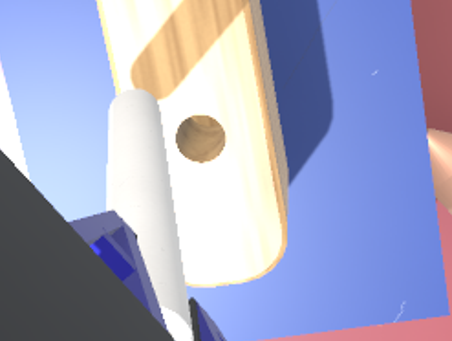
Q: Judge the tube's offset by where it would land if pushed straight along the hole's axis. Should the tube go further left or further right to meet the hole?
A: right

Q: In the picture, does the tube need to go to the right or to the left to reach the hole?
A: It needs to go to the right.

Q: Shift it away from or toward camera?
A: Away

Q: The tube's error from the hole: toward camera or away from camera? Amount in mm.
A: Toward camera, 3.9 mm.

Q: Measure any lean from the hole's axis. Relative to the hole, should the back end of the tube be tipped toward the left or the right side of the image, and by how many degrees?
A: Toward the left side, 7 degrees

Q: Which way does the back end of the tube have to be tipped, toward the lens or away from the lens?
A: Away from the lens
